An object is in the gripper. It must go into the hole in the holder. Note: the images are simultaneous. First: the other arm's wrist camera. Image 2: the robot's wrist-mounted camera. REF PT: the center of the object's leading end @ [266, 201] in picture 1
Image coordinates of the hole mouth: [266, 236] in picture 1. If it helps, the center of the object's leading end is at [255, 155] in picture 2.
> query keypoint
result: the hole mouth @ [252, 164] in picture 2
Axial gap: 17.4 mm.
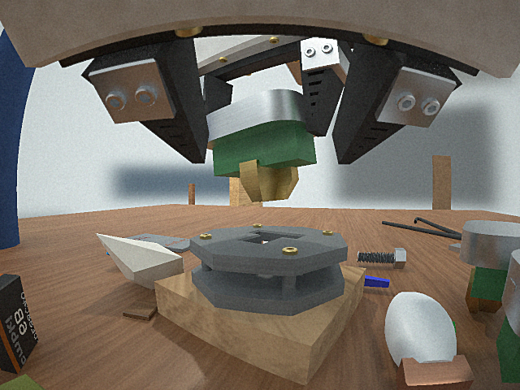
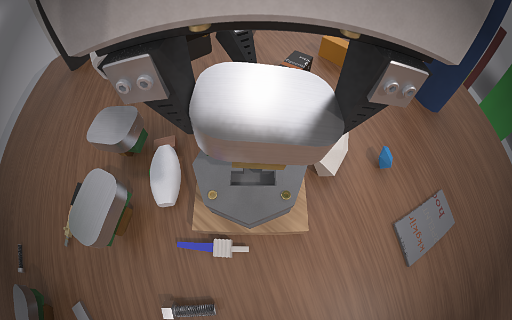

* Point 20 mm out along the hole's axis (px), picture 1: [266, 196]
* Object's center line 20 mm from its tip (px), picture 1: [262, 162]
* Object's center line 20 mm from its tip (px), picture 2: [260, 135]
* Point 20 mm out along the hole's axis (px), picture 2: [252, 148]
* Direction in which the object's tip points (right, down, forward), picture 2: [-0.12, 0.45, 0.89]
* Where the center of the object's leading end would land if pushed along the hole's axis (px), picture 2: [255, 168]
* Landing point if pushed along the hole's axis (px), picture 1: [266, 235]
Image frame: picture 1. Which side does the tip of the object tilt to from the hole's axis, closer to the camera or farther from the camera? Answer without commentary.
Closer
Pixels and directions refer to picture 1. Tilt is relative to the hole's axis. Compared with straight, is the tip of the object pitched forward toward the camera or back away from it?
The tip is pitched forward toward the camera.
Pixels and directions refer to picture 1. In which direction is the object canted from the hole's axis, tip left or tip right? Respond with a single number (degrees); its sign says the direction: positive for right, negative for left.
6
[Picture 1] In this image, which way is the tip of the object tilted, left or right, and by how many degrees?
Right, 6 degrees
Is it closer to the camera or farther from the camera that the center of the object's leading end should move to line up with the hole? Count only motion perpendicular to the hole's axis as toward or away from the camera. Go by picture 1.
Closer
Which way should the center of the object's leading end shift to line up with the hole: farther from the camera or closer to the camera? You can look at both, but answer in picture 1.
Closer
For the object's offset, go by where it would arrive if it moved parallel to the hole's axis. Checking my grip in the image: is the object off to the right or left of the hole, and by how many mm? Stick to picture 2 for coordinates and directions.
Right, 2 mm
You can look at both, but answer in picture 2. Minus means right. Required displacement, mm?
2 mm
